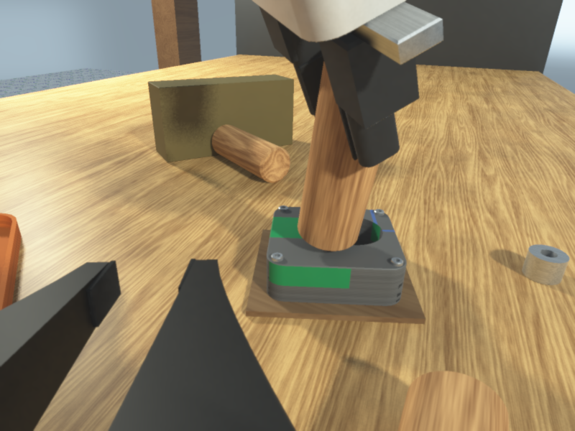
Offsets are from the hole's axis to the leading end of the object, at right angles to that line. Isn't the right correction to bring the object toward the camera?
No

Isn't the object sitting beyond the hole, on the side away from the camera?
No

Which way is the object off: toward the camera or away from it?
Toward the camera, 17 mm.

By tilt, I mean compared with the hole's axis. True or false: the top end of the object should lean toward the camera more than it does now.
False

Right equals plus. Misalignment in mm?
-13 mm

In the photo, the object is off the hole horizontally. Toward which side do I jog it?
The right side

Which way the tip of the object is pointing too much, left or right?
It points too much to the left.
